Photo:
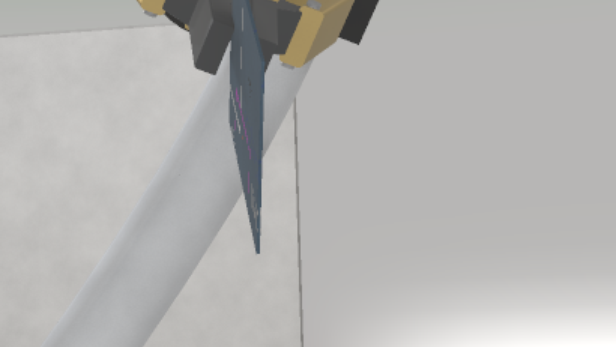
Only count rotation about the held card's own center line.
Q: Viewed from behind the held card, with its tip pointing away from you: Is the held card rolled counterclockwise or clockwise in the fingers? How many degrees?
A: Clockwise, 21.6°
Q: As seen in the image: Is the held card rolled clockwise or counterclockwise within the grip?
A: Counterclockwise
